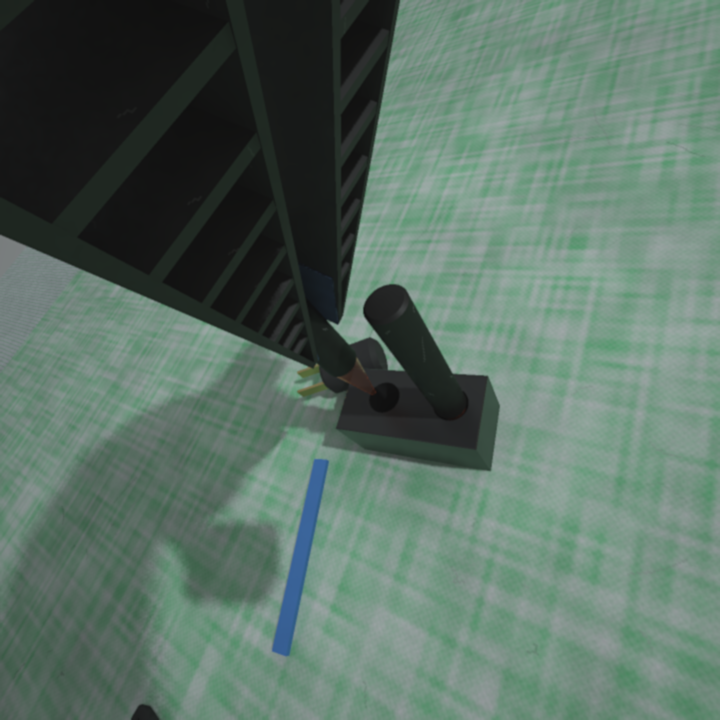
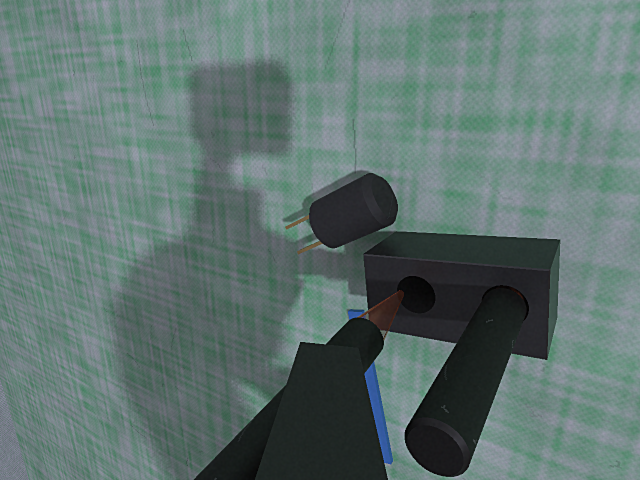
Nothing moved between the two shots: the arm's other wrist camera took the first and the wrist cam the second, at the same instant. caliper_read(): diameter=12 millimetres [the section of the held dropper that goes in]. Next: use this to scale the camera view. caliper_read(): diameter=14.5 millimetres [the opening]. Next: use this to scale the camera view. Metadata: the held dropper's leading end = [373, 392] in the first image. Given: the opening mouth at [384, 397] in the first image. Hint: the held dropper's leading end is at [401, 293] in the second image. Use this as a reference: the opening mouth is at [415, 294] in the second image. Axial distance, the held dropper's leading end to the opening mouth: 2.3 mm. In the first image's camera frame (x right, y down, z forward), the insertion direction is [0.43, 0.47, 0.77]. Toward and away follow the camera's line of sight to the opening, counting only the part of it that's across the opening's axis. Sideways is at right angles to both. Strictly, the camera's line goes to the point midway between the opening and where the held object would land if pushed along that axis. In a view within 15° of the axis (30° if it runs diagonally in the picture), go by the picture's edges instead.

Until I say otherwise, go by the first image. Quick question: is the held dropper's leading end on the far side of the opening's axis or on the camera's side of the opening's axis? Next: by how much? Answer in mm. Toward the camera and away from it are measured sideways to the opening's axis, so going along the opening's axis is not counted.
4.2 mm to the far side
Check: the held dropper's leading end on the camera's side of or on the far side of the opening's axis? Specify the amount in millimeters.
4.2 mm to the far side
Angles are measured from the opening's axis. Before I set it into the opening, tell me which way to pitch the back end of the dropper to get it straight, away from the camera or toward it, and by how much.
Away from the camera by 2°
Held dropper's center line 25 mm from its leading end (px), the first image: [348, 368]
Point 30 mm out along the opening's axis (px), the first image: [354, 366]
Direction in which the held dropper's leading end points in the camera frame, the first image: [0.41, 0.44, 0.80]
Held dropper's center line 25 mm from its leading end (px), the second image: [372, 326]
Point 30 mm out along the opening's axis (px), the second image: [380, 332]
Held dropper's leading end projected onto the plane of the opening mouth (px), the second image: [403, 291]
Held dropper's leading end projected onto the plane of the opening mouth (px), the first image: [375, 394]
